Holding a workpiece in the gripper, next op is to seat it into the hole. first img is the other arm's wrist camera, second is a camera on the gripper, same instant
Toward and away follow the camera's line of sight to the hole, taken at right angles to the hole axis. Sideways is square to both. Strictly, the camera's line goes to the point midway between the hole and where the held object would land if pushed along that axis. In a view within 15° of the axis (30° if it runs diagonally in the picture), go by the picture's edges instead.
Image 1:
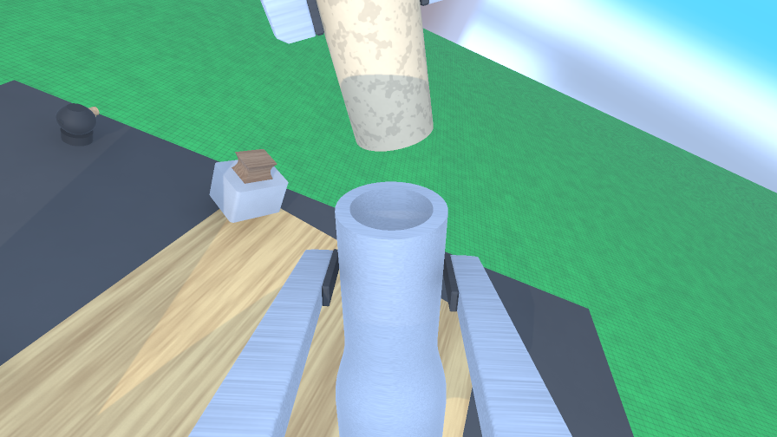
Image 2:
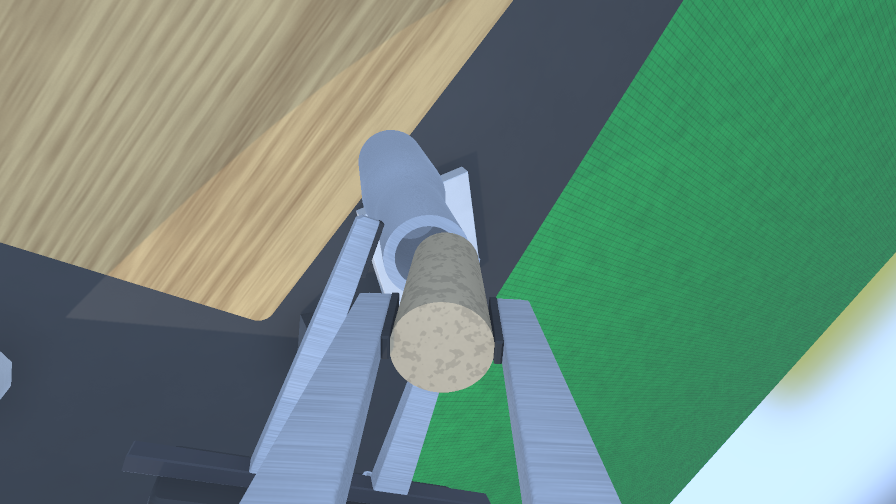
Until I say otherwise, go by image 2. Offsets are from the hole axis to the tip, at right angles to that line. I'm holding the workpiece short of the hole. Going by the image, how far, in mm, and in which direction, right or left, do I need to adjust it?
4 mm, left

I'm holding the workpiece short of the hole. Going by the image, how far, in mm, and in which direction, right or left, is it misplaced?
4 mm, right

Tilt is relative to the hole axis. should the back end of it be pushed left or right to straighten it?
right

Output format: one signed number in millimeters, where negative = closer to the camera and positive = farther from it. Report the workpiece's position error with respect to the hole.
-4

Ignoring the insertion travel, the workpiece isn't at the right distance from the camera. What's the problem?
It's too close to the camera.

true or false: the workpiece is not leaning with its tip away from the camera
false

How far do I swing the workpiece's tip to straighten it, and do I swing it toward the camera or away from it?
5°, toward the camera

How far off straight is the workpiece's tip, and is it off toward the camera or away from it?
5°, away from the camera
